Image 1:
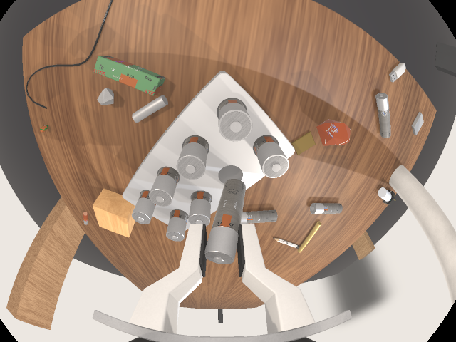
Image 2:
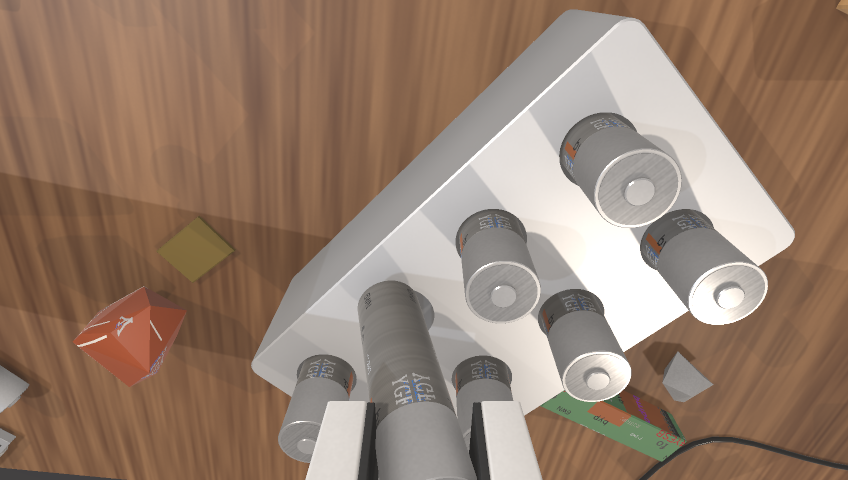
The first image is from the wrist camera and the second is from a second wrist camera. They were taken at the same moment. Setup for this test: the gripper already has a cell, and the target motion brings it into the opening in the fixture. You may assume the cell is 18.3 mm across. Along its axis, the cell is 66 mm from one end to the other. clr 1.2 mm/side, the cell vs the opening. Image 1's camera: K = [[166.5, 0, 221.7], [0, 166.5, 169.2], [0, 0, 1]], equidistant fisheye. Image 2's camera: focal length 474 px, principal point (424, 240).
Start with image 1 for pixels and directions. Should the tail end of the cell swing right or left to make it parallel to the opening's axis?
right
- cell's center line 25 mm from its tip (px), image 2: (400, 362)
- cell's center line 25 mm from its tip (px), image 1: (230, 209)
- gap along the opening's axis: 5.6 mm
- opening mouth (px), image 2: (401, 315)
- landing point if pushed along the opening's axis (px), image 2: (389, 294)
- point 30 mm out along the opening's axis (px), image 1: (233, 201)

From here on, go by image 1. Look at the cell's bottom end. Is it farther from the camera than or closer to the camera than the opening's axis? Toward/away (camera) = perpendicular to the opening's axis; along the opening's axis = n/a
farther

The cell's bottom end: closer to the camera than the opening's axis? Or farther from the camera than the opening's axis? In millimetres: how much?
8.1 mm farther
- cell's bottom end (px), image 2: (388, 305)
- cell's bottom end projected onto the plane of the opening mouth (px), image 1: (234, 182)
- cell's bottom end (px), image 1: (235, 186)
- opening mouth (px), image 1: (230, 175)
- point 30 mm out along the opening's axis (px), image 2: (395, 384)

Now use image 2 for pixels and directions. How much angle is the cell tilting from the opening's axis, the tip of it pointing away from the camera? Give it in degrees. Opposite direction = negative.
2
